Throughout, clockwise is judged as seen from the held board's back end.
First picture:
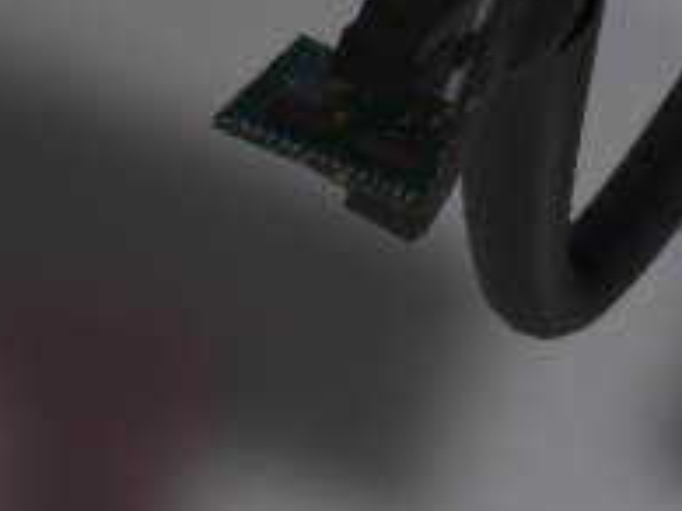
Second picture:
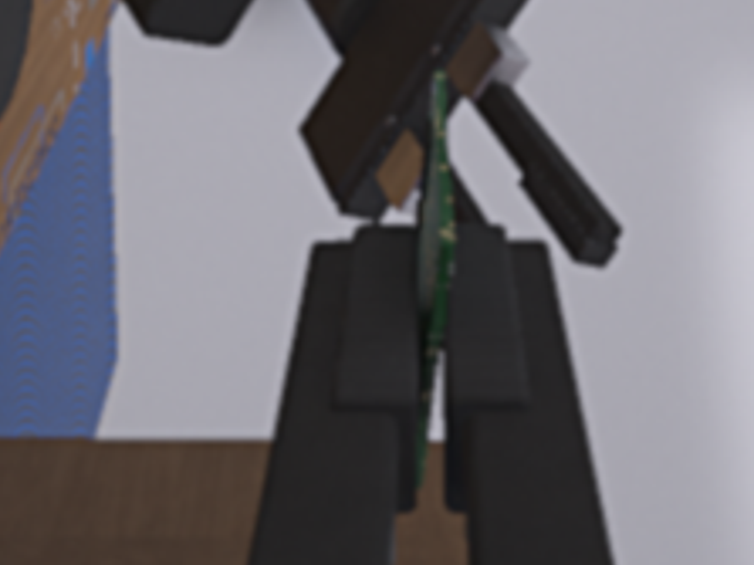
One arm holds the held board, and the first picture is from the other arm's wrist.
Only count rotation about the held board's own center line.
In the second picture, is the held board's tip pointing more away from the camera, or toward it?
away

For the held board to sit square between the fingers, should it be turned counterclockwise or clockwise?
counterclockwise

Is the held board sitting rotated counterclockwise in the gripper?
no
